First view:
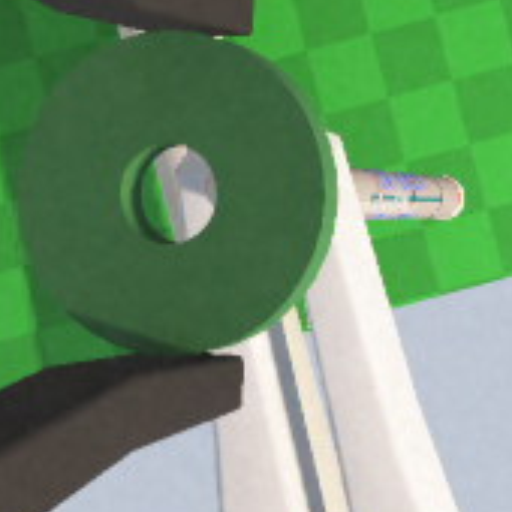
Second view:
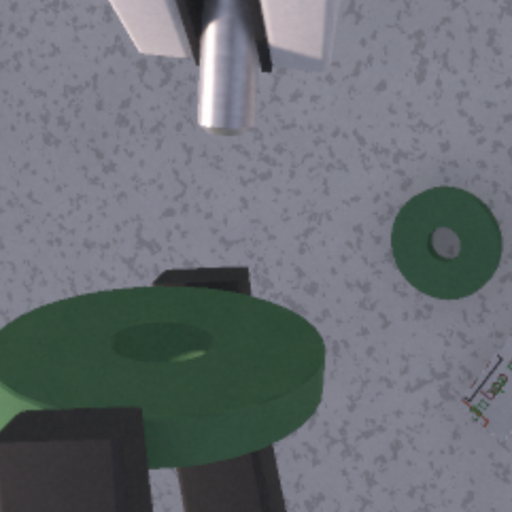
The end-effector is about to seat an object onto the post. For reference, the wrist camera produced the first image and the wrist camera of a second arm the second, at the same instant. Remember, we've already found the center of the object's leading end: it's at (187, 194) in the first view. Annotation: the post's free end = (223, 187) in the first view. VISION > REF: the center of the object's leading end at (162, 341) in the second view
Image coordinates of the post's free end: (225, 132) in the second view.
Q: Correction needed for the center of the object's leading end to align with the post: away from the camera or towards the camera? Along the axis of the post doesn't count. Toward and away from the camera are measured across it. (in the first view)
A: Away
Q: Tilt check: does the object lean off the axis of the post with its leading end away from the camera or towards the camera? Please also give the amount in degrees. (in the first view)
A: 0 deg
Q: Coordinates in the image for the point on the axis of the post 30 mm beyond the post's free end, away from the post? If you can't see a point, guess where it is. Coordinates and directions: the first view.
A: (126, 182)
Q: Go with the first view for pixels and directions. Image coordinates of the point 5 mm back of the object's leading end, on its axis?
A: (169, 193)
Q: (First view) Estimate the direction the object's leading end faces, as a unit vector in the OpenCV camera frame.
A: [0.16, -0.01, 0.99]
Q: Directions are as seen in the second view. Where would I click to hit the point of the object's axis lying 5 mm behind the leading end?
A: (160, 380)
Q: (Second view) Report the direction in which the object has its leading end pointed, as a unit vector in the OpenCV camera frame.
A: [0.08, -0.98, -0.17]
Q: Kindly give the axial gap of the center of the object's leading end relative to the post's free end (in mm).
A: 26.1 mm
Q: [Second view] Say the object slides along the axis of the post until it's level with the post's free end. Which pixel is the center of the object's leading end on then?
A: (171, 128)
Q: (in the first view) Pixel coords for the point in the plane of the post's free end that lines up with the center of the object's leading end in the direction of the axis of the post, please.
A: (263, 196)
